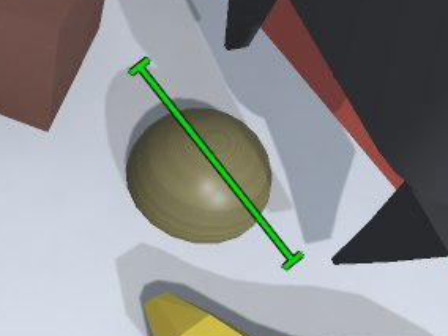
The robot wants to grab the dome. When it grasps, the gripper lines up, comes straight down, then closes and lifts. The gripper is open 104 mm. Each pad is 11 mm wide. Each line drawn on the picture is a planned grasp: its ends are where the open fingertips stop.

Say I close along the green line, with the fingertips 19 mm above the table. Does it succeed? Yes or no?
No
